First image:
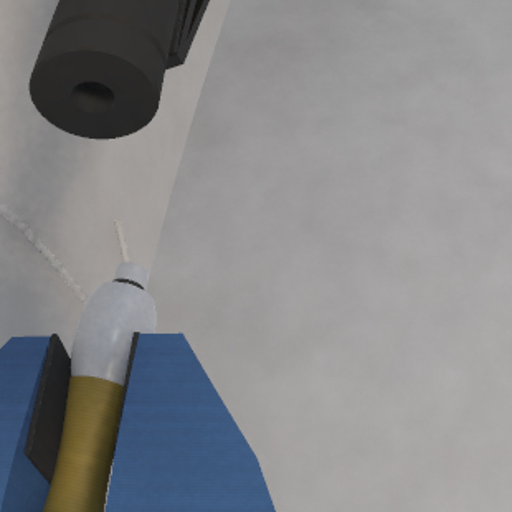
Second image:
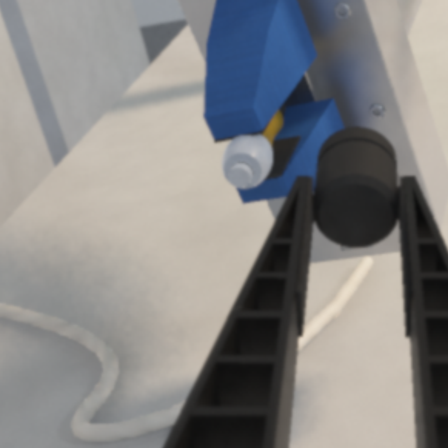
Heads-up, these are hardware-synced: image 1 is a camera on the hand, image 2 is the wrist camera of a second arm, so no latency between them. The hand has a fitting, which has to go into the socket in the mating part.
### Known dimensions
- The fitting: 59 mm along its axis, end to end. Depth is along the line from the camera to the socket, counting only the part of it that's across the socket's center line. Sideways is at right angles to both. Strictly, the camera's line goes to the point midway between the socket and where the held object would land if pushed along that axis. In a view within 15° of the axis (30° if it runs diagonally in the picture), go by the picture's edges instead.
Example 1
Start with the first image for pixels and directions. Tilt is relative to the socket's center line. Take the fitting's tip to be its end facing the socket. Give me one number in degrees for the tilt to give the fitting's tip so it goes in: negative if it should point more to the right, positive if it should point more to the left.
+8°
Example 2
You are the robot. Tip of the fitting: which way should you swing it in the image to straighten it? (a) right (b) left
b
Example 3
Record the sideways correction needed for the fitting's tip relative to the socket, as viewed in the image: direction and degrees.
Left, 8°
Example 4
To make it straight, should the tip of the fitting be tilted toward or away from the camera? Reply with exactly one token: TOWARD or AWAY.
AWAY
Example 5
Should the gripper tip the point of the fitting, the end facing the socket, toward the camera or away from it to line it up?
Away from it
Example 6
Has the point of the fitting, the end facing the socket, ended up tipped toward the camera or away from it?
Toward the camera
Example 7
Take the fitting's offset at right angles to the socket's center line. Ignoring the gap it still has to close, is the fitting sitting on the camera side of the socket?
No
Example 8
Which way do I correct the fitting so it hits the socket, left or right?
left
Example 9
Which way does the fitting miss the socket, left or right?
right
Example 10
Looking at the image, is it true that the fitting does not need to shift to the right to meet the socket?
Yes
